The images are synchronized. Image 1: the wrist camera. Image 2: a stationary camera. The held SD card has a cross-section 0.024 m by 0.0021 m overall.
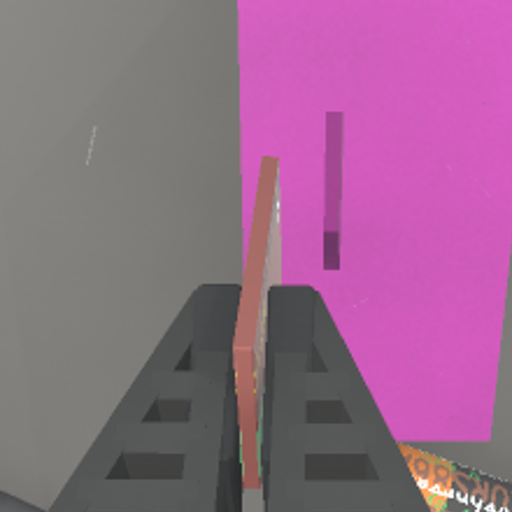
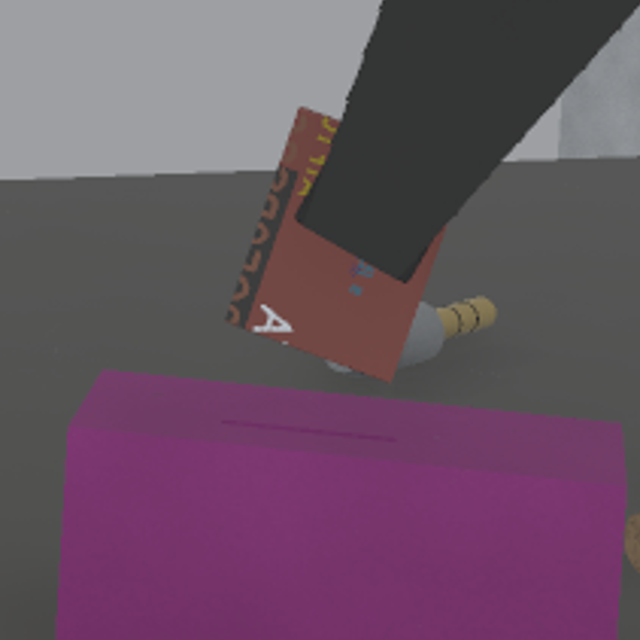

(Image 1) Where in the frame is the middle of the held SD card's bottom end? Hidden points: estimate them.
[272, 229]
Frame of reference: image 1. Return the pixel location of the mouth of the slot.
[333, 193]
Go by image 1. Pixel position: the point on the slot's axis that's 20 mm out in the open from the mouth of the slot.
[334, 258]
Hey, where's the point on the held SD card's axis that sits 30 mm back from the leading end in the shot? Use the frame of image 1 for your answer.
[249, 409]
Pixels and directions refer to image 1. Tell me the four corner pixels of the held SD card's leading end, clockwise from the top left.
[262, 155], [279, 155], [282, 295], [267, 294]
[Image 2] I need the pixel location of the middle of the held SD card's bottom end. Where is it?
[307, 351]
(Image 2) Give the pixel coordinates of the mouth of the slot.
[308, 430]
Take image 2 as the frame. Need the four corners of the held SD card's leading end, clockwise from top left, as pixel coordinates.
[225, 318], [391, 380], [390, 384], [224, 322]
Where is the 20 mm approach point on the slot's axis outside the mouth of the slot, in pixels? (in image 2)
[317, 290]
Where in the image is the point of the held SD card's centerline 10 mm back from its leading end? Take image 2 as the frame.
[330, 284]
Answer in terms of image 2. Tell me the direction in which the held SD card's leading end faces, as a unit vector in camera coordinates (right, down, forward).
[-0.29, 0.94, 0.17]
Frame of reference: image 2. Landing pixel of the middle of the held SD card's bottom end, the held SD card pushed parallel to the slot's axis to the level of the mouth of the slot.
[301, 443]
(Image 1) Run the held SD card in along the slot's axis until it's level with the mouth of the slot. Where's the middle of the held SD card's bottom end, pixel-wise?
[276, 189]
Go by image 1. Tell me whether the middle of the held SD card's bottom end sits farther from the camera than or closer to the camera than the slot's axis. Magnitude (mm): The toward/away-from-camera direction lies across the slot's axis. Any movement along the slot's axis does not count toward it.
closer, 0.3 mm
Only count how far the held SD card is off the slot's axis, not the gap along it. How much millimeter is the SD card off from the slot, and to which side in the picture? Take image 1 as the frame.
8.0 mm to the left
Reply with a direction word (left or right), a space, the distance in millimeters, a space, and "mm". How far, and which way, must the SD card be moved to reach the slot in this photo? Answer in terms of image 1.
right 8.0 mm
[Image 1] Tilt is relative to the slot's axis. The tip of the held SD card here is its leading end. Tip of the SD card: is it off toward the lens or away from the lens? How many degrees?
Toward the lens, 15°
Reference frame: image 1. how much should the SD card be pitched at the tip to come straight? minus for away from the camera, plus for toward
-15°
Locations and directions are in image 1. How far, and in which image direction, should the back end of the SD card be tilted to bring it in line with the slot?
2° to the right
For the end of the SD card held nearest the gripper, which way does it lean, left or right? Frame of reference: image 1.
left
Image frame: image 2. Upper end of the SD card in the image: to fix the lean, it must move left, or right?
left
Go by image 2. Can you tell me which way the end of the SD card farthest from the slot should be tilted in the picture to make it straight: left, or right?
Left
